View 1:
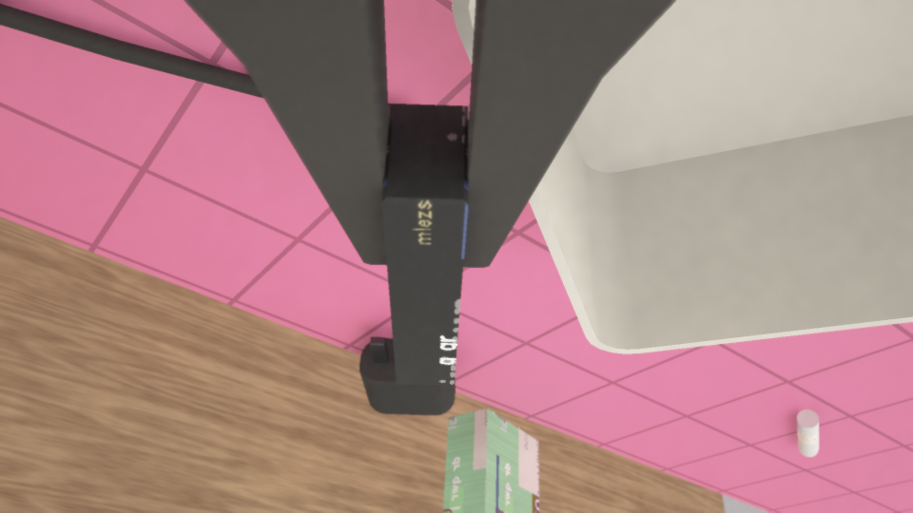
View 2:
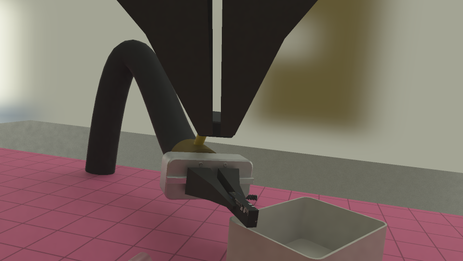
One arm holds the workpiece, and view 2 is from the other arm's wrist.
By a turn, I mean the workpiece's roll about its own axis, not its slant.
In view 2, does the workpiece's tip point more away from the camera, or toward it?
toward
